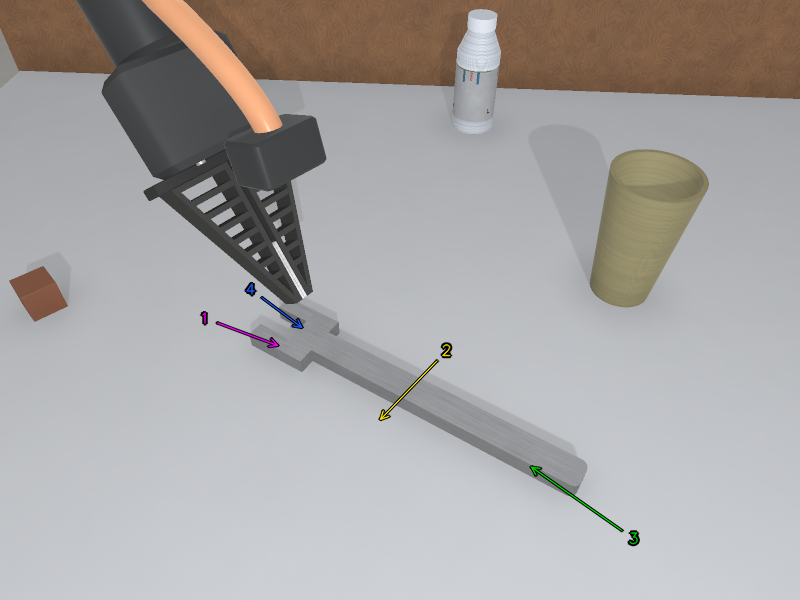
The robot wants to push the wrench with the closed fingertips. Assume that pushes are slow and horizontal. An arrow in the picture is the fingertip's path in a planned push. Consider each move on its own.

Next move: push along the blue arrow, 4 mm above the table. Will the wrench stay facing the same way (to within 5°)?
Yes

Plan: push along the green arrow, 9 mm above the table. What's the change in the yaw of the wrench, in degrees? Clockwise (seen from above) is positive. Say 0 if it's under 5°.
0
